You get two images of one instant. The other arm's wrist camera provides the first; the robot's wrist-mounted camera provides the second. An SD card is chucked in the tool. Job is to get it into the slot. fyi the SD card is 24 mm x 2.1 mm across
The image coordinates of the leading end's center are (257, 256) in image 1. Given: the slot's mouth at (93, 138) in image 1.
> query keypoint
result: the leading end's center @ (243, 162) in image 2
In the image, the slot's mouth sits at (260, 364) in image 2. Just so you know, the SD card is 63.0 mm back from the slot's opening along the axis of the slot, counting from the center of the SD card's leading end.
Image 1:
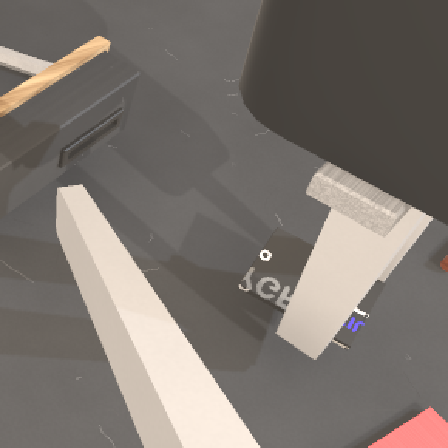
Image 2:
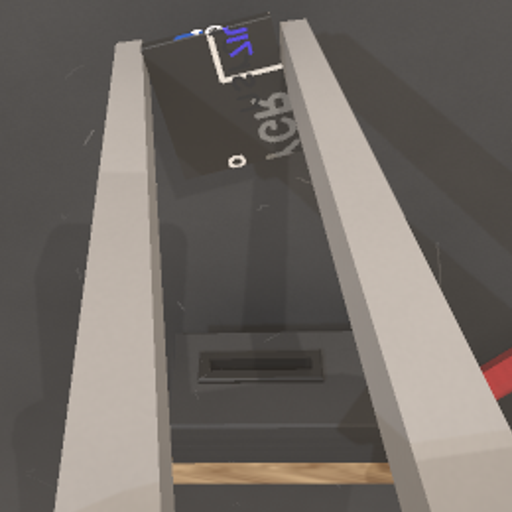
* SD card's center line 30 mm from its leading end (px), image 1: (360, 312)
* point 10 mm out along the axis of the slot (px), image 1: (117, 154)
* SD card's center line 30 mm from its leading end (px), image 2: (207, 39)
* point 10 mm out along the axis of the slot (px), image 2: (257, 338)
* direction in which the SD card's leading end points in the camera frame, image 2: [0.23, 0.81, 0.53]
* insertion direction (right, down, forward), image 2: [0.08, 0.83, 0.56]
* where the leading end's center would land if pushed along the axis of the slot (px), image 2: (259, 356)
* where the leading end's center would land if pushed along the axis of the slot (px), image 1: (92, 143)
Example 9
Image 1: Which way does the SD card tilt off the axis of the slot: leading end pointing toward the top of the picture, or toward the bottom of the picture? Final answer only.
down
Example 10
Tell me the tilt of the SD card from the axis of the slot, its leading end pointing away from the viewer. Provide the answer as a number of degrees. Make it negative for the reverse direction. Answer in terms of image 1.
-6
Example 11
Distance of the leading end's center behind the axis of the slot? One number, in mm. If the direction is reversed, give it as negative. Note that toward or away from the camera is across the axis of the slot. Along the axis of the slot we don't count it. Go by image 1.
1.8
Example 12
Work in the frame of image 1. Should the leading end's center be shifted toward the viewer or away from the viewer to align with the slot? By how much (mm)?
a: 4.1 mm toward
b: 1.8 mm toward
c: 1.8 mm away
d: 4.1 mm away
b
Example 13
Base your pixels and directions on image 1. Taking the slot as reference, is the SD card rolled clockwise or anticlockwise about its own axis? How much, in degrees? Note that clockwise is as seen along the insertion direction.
anticlockwise, 8°
